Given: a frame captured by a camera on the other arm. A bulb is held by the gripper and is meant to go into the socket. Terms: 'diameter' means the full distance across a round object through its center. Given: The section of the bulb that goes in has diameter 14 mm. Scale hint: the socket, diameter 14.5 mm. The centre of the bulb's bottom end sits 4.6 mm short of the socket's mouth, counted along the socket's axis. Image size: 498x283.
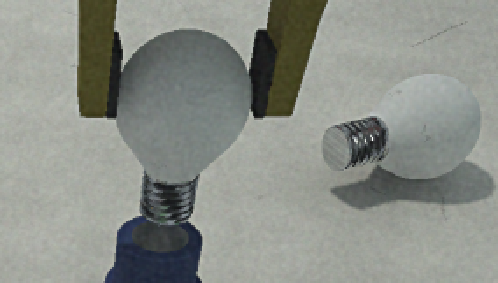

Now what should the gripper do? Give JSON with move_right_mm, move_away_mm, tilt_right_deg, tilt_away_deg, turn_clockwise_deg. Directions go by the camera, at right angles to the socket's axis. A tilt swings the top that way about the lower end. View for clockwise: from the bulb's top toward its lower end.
{"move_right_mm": -0.6, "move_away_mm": -5.0, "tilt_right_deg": 0, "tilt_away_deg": 7, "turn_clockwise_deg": 0}
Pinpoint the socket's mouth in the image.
(159, 236)
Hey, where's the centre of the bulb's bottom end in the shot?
(166, 210)
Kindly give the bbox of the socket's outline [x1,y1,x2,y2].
[131, 220, 188, 252]
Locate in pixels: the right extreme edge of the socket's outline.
(188, 239)
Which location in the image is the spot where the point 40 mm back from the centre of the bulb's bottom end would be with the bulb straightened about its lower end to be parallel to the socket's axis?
(187, 60)
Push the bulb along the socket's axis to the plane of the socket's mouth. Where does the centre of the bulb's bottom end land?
(163, 225)
